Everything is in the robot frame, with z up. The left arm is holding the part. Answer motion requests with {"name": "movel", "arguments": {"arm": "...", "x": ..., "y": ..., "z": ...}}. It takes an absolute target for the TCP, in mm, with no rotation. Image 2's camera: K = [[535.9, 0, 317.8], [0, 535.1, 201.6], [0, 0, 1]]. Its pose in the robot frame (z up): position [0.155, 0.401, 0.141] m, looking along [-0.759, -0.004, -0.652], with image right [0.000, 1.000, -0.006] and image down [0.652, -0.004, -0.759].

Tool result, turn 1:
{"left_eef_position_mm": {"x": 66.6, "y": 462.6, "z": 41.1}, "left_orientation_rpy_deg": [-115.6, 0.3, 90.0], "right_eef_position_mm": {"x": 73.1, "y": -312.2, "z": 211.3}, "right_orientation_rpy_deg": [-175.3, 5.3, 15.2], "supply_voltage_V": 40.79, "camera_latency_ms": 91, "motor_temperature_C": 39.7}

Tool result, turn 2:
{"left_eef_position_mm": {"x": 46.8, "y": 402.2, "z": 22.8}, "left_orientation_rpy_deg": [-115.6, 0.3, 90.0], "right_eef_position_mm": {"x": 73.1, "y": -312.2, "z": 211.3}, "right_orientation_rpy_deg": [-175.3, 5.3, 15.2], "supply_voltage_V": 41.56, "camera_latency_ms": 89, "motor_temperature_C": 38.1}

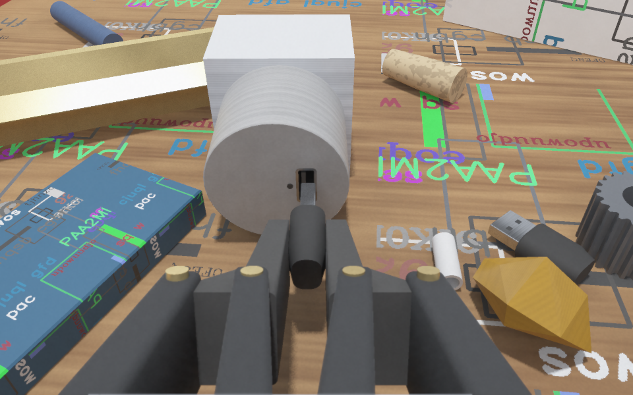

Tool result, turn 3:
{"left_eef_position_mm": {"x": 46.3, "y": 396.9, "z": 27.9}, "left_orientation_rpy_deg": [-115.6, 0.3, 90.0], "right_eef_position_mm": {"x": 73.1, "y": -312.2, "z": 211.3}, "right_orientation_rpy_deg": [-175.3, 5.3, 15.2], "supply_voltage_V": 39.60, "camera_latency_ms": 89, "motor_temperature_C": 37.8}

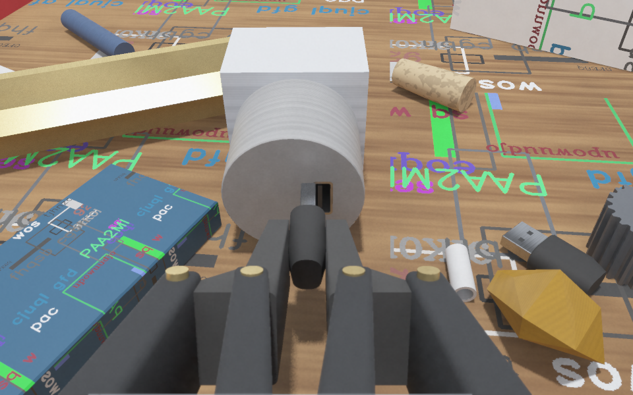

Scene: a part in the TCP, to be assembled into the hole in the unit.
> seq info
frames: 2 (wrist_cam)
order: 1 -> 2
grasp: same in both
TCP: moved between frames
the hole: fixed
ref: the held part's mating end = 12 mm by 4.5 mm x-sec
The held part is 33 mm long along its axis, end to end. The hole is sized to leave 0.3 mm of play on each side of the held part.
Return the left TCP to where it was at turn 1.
{"name": "movel", "arguments": {"arm": "left", "x": 66.6, "y": 462.6, "z": 41.1}}
